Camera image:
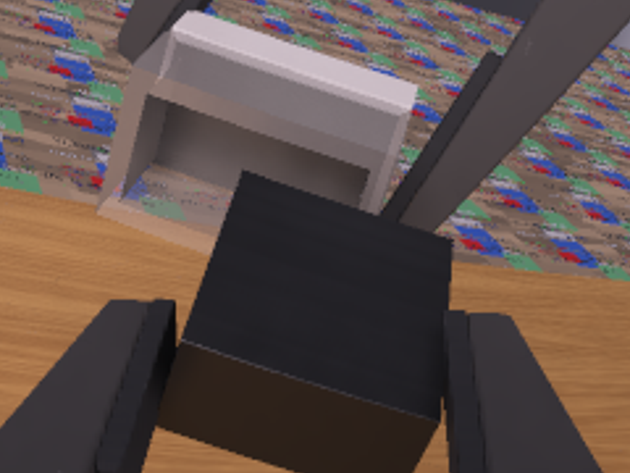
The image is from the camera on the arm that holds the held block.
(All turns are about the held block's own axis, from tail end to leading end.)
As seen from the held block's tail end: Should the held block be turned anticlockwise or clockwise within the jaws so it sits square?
anticlockwise
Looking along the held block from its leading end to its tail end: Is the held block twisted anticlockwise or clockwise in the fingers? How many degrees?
anticlockwise, 17 deg
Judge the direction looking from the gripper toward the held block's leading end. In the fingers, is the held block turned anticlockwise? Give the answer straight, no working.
no
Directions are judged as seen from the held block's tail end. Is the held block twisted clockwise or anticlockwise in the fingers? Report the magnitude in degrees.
clockwise, 17 deg
